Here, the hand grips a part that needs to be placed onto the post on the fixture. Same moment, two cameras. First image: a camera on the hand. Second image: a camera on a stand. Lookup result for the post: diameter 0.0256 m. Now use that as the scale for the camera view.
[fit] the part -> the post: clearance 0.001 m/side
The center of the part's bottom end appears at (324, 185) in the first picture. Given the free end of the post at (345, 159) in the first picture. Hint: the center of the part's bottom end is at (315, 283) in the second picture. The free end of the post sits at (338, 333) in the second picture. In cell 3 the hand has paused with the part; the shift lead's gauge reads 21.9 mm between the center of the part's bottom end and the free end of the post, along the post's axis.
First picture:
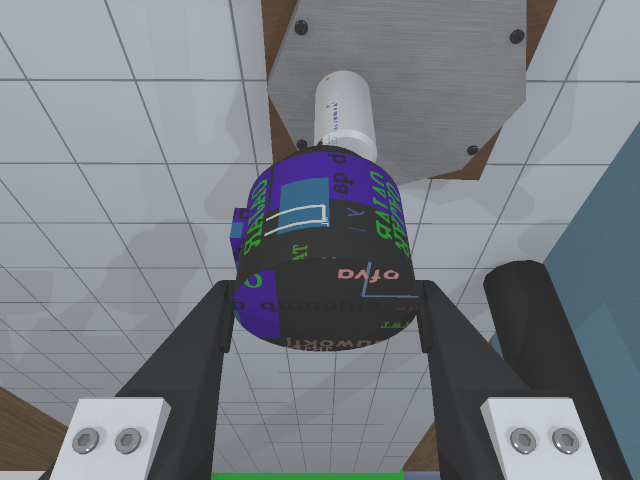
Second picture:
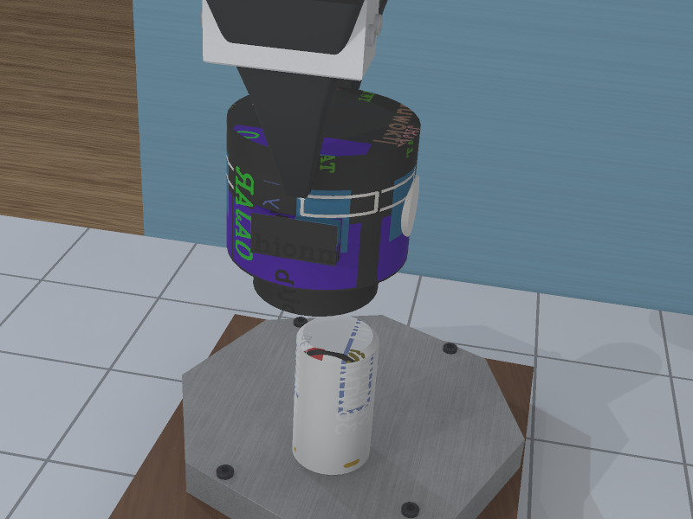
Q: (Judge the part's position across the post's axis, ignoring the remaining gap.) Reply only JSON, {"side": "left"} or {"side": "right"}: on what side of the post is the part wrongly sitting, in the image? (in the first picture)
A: {"side": "left"}

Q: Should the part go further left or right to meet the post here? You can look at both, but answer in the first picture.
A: right

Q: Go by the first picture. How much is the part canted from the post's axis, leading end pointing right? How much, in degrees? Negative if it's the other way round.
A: -0.7

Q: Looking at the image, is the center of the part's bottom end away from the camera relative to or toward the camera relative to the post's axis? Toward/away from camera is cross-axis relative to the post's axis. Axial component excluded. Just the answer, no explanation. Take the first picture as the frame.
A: Toward

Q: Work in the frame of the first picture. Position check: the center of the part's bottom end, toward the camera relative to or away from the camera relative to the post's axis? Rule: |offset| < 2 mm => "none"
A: Toward

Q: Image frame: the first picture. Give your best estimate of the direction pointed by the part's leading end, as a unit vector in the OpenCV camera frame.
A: [-0.01, -0.77, 0.64]

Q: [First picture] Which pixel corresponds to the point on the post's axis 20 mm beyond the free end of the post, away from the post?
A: (347, 194)

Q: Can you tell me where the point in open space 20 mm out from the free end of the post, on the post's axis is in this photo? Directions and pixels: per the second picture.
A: (341, 277)

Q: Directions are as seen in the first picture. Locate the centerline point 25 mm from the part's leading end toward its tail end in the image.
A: (324, 239)

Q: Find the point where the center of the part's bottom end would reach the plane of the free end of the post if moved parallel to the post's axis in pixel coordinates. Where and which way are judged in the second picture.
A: (312, 346)

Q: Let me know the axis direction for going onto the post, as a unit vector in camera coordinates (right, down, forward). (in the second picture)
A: [-0.06, 0.87, 0.49]

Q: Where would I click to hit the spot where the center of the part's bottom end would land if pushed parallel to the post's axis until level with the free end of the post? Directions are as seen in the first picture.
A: (324, 146)
